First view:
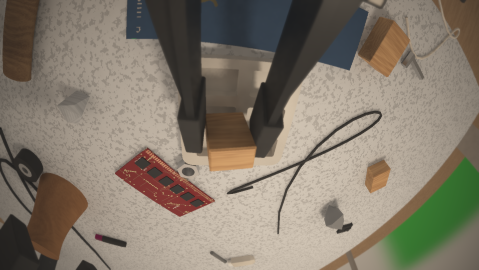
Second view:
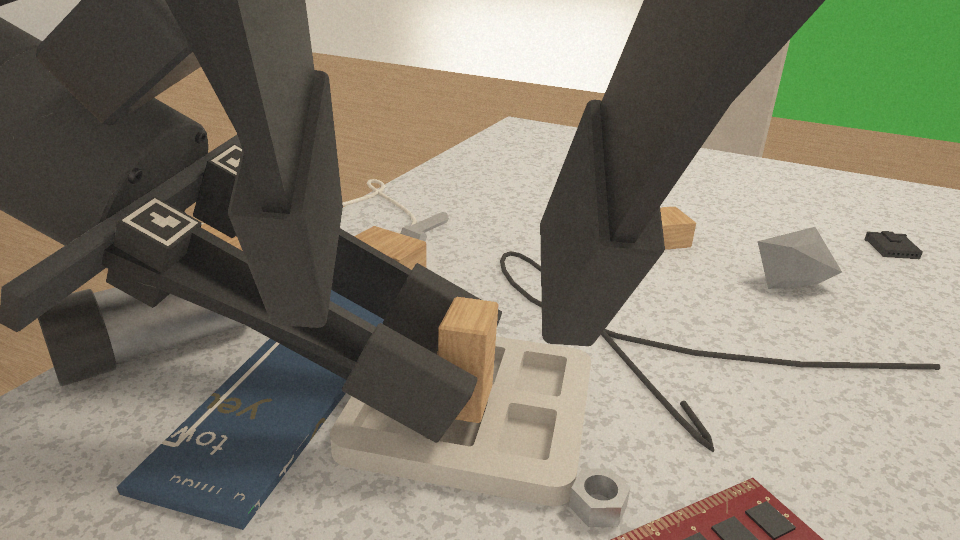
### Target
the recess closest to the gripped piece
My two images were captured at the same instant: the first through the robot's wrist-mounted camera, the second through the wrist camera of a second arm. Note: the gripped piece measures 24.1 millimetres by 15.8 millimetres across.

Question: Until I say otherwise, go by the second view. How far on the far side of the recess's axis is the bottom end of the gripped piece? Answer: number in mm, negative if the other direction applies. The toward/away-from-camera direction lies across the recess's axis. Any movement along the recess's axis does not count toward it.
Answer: 5.0
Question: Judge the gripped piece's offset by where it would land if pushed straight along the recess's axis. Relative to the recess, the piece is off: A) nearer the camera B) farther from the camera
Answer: B
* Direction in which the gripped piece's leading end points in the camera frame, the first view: [-0.19, -0.60, 0.77]
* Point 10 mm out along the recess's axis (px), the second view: (457, 394)
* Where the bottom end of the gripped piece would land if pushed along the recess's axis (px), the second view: (464, 408)
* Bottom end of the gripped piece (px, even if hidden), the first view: (223, 122)
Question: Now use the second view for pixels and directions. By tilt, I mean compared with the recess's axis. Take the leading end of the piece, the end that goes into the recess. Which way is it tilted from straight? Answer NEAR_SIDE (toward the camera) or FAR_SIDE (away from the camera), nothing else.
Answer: NEAR_SIDE
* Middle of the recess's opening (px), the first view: (215, 118)
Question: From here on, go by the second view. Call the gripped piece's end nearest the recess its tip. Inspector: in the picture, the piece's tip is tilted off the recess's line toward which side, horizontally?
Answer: Left
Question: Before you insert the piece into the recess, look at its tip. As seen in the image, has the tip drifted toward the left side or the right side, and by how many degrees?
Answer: The left side, 2 degrees
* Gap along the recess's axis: 3.0 mm
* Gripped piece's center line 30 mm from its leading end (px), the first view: (231, 153)
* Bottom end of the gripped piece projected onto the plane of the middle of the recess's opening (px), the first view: (223, 120)
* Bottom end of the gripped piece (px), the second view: (464, 401)
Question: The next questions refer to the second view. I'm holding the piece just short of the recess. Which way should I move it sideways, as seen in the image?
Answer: Left.
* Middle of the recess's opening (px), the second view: (457, 417)
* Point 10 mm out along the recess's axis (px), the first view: (215, 126)
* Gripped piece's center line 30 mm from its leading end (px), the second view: (469, 326)
